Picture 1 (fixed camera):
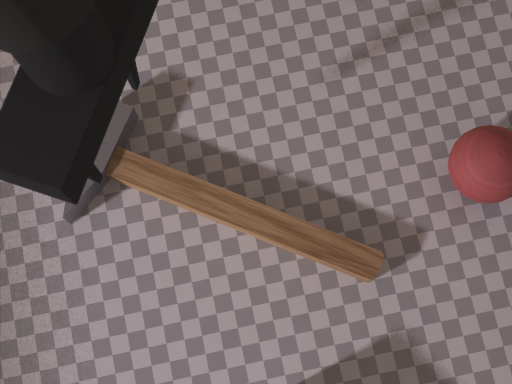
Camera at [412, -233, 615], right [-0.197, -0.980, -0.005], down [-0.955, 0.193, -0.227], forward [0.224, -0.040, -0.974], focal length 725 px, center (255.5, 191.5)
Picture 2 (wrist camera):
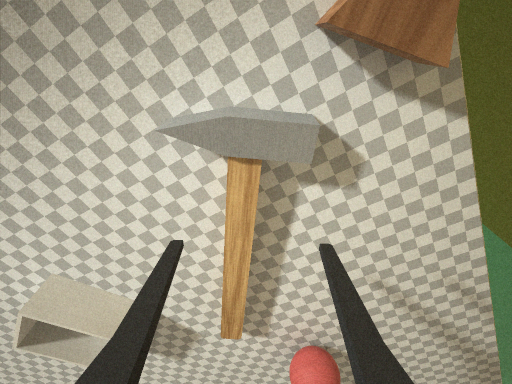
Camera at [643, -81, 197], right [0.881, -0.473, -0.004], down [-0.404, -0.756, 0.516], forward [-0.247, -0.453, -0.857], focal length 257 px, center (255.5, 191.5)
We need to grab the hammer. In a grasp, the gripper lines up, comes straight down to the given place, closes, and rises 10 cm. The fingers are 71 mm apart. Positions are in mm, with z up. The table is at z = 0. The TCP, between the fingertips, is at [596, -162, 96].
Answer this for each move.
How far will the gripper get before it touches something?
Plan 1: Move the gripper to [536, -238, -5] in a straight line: About 135 mm
